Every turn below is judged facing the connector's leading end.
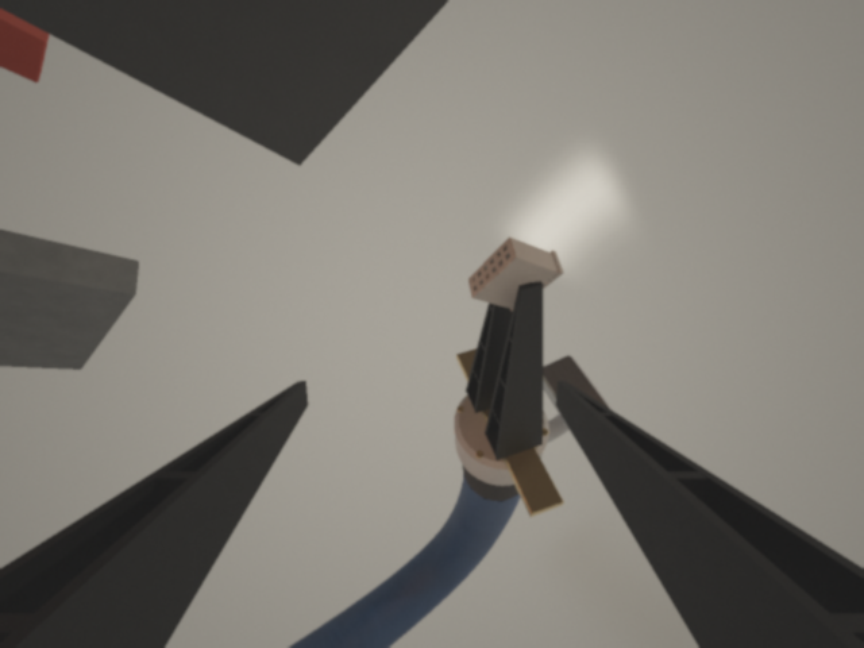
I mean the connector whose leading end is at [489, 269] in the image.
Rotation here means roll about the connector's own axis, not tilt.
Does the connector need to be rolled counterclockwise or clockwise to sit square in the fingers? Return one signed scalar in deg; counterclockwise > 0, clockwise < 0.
17
